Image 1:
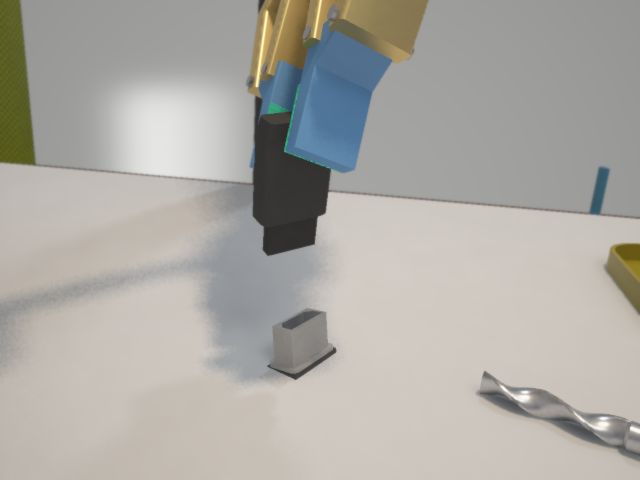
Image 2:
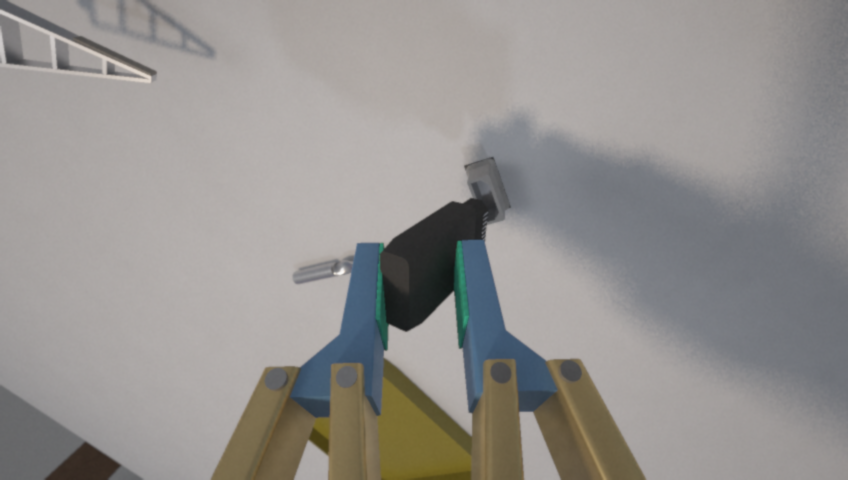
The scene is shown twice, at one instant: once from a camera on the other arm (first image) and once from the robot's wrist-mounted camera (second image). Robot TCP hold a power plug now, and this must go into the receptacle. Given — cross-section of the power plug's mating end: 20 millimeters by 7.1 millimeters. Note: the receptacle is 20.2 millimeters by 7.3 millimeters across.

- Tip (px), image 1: [287, 245]
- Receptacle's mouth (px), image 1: [299, 319]
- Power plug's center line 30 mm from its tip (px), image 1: [292, 174]
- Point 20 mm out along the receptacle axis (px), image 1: [296, 270]
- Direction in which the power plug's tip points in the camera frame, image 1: [-0.09, 0.85, 0.52]
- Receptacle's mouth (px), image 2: [486, 201]
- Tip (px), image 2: [478, 224]
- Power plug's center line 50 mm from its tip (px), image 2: [397, 291]
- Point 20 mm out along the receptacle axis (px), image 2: [483, 221]
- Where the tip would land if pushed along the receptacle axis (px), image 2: [483, 192]
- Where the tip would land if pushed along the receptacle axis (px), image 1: [292, 323]

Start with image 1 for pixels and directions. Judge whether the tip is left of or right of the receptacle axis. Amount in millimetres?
Left, 3.0 mm

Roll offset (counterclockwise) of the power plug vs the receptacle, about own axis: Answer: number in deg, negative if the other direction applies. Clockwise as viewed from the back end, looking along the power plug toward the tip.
-23

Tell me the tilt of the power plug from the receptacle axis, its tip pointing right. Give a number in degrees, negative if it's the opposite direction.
-7

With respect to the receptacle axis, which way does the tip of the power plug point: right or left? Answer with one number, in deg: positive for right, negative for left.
-7

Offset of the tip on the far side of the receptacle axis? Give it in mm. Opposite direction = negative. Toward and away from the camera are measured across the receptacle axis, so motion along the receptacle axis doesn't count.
-3.4

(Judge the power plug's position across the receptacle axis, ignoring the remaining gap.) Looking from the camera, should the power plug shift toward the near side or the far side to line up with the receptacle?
Far side

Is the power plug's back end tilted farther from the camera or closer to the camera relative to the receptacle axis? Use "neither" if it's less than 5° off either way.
Closer

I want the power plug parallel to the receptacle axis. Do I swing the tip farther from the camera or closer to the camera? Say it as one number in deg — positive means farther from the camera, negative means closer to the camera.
-20

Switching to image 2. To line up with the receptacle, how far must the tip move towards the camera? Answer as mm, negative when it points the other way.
-4.2

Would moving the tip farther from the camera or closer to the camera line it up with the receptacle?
Farther
